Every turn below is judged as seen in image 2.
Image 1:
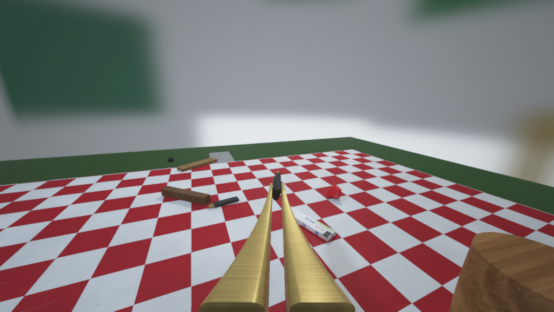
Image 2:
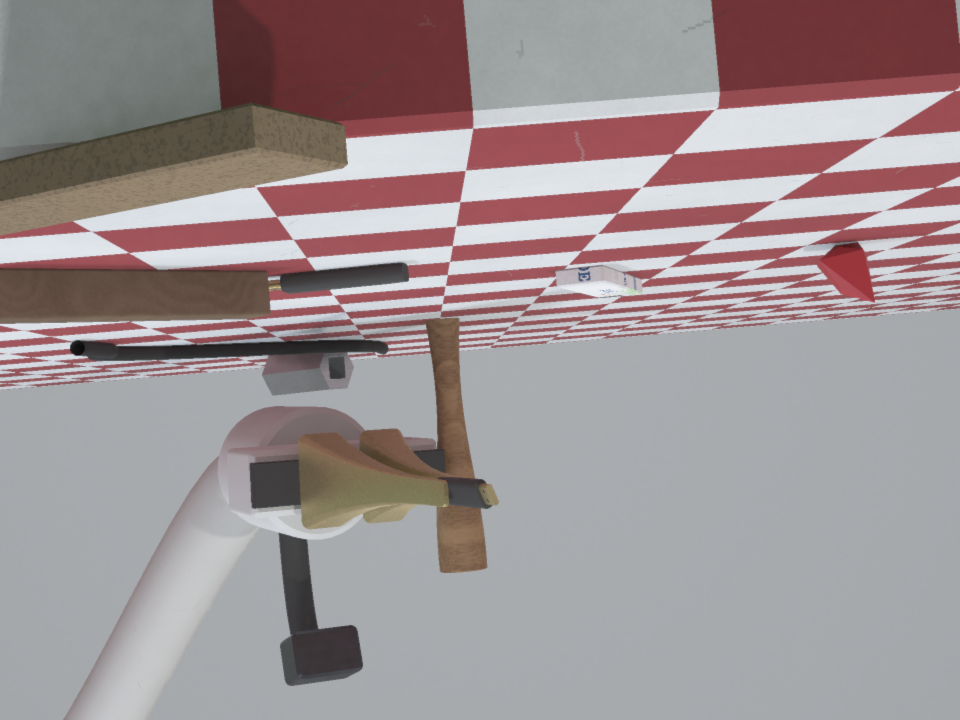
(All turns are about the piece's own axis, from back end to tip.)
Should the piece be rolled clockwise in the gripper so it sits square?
yes
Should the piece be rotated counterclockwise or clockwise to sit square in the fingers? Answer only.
clockwise
